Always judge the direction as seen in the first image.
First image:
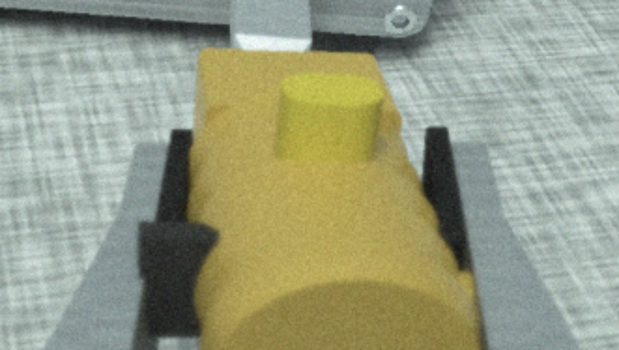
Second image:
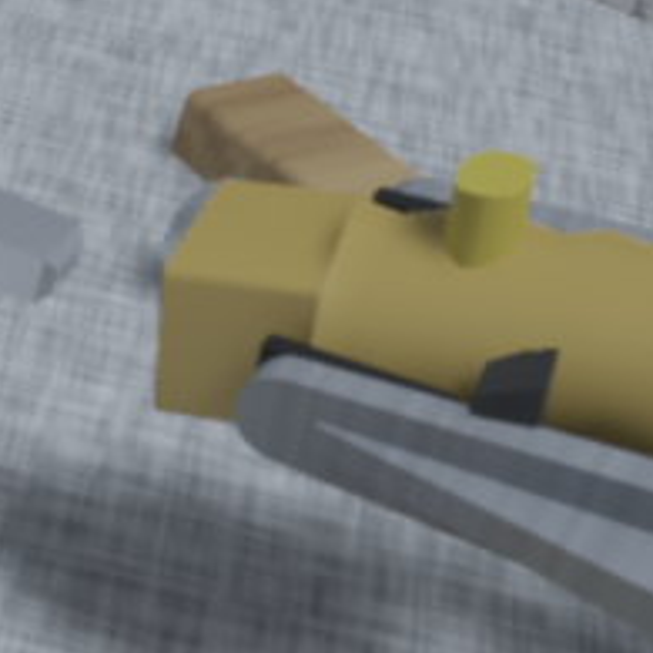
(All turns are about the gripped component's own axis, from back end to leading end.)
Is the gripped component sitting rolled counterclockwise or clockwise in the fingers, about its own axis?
Clockwise
